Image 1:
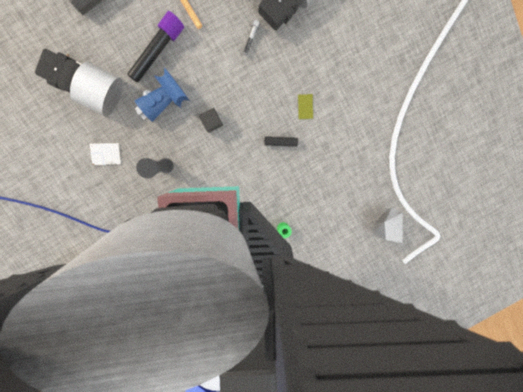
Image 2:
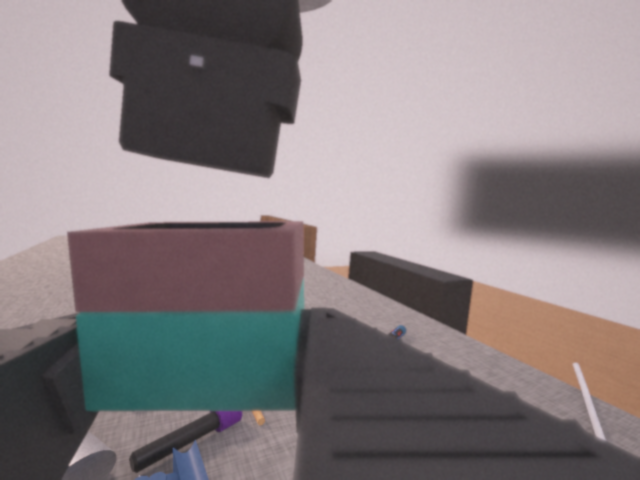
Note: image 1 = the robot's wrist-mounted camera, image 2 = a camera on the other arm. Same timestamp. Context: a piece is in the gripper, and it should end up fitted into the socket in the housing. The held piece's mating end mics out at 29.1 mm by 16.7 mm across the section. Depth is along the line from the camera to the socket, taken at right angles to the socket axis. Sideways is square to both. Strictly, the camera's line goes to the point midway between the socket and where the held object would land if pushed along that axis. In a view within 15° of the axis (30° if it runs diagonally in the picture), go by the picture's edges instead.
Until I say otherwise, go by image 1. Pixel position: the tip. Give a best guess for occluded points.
(187, 222)

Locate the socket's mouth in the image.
(197, 220)

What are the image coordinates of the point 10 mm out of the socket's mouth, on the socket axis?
(192, 226)

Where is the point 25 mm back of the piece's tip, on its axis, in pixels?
(180, 240)

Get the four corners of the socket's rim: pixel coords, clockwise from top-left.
(164, 202), (227, 200), (229, 238), (168, 240)

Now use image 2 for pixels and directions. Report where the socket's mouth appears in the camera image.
(208, 225)

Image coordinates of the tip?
(203, 165)

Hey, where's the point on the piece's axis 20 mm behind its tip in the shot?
(214, 69)

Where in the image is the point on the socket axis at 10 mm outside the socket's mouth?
(206, 178)

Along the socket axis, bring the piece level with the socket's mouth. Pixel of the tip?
(206, 224)

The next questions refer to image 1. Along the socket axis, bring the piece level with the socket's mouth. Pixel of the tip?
(194, 216)

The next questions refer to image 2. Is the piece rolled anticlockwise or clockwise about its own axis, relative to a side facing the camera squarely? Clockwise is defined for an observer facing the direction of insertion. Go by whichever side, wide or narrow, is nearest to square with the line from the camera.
Clockwise

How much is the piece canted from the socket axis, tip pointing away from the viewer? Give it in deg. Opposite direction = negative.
+4

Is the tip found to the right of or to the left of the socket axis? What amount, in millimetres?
Left, 0.5 mm

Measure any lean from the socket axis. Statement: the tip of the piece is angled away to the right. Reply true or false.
false

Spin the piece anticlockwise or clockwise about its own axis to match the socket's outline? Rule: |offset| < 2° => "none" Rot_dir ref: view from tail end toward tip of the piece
none

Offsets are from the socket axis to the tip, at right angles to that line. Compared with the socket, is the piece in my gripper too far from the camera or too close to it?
It's too far from the camera.
